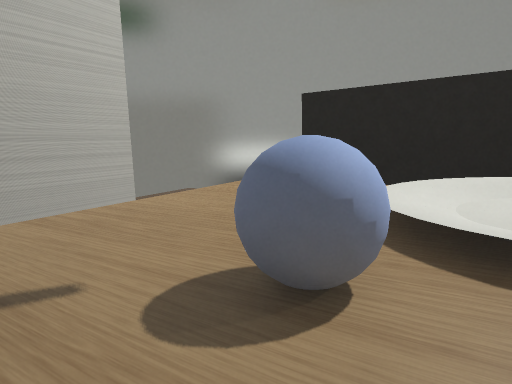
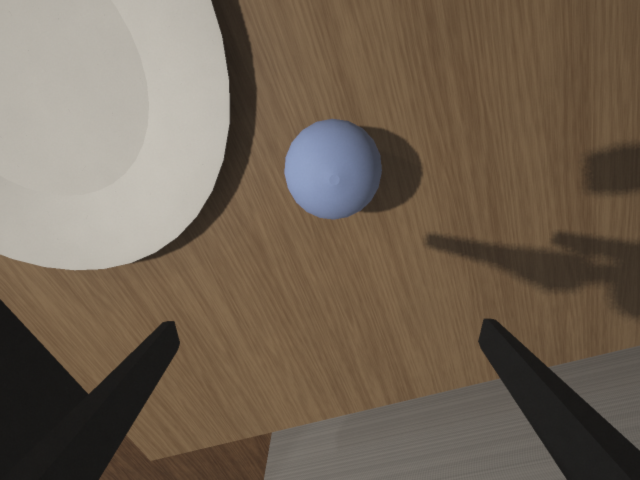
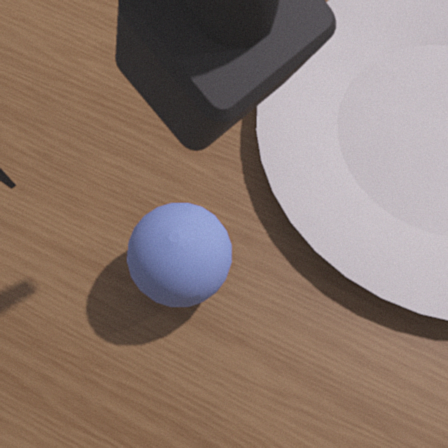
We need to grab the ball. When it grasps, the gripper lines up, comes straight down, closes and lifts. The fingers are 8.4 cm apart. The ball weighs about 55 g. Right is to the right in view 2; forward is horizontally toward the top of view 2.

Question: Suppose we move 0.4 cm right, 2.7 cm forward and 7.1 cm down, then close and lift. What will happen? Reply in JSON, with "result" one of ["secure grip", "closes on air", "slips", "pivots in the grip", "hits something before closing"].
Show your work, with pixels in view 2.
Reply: Open fingertips: (246, 184) and (423, 181)
Their height above the table: 6.2 cm
Way in: clear.
Between the pads: nothing. They close 0.6 cm short of it.
Answer: {"result": "closes on air"}
